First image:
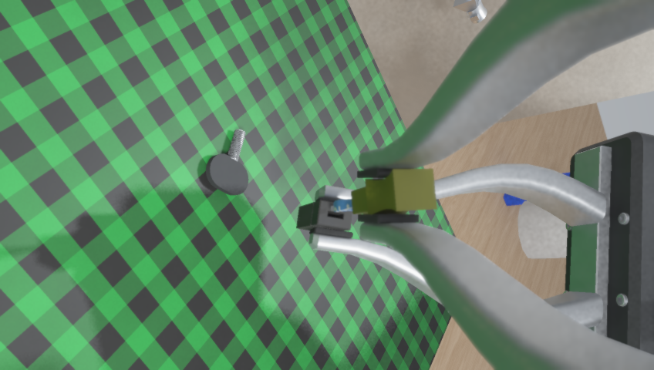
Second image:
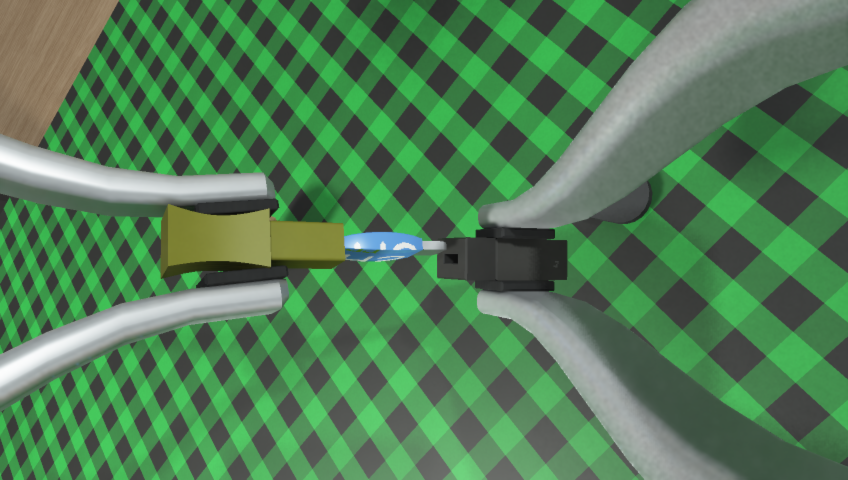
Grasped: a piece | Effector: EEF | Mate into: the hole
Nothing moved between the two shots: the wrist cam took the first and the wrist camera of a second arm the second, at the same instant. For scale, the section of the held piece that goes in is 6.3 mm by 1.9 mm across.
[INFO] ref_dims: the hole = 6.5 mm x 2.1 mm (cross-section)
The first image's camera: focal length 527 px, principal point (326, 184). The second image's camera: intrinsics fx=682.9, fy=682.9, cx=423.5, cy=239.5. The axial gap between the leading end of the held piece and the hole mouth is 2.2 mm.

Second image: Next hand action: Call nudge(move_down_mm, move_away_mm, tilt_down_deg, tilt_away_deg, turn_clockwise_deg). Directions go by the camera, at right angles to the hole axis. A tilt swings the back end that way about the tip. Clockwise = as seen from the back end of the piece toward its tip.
nudge(2.2, -0.4, 0, 0, 12)

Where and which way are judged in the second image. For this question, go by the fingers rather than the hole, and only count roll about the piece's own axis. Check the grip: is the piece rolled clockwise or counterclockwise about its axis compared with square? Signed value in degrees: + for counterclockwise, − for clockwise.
1
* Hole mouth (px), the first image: (335, 215)
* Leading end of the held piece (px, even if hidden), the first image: (337, 208)
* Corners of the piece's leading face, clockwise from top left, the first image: (331, 207), (343, 206), (343, 210), (331, 211)
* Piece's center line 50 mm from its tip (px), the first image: (400, 193)
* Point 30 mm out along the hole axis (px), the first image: (368, 207)
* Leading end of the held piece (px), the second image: (441, 248)
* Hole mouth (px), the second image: (450, 258)
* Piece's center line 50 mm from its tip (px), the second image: (210, 243)
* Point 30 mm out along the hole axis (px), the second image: (322, 256)
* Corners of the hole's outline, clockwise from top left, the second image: (443, 253), (457, 253), (457, 263), (443, 263)
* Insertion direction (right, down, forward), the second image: [0.89, 0.02, 0.45]
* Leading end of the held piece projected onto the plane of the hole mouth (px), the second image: (449, 248)
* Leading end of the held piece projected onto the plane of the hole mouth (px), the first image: (335, 209)

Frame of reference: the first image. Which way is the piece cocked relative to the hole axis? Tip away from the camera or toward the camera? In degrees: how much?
0°
